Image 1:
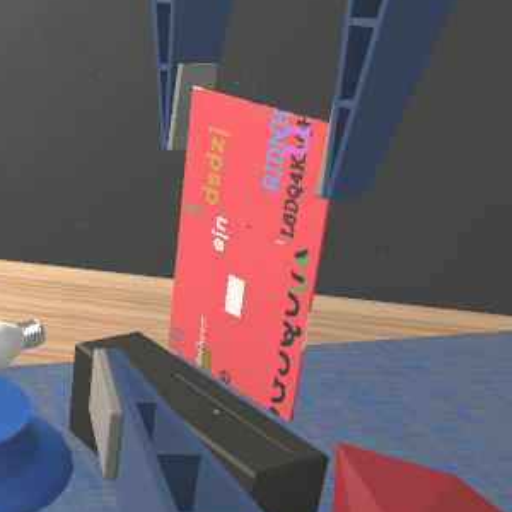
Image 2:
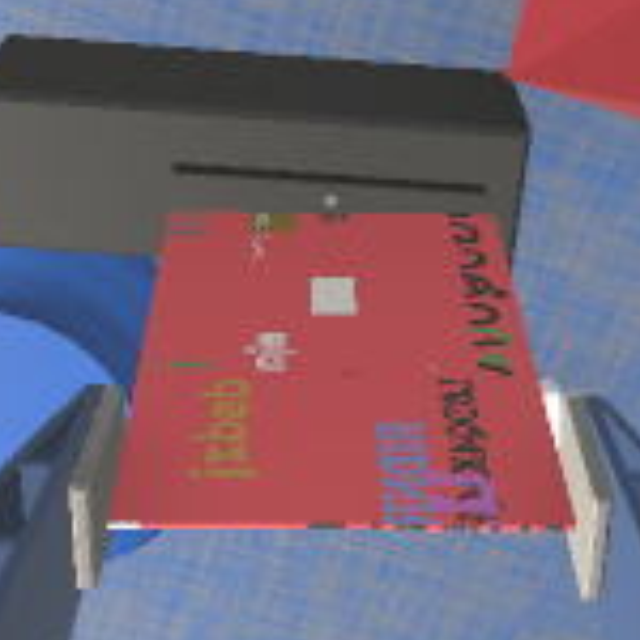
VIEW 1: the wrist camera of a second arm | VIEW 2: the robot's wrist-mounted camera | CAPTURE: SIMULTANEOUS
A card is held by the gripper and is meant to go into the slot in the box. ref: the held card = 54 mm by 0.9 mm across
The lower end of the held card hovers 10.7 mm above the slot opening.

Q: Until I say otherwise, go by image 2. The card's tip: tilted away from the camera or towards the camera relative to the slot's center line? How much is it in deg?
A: towards, 3.0°

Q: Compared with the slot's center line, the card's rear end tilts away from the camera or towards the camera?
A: away

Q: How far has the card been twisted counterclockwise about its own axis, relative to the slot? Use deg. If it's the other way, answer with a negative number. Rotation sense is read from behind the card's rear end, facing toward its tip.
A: 3.2

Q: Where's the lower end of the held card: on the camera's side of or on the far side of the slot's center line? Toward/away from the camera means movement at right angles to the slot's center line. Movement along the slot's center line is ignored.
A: far side
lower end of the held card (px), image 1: (225, 382)
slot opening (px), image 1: (225, 410)
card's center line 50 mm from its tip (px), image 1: (245, 231)
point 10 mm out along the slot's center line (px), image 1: (230, 382)
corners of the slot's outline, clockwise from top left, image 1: (173, 375), (176, 375), (286, 449), (282, 450)
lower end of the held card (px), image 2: (332, 215)
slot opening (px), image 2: (332, 179)
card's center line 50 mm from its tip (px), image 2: (338, 368)
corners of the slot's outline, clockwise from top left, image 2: (180, 164), (483, 186), (483, 193), (180, 171)
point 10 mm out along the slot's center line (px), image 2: (332, 200)
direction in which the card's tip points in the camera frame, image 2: [-0.02, -0.52, 0.85]
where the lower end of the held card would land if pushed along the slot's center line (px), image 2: (332, 192)
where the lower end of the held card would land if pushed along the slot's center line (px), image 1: (220, 412)

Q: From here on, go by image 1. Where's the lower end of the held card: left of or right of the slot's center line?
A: left

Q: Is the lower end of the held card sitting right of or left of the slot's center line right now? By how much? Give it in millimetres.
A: left, 2 mm
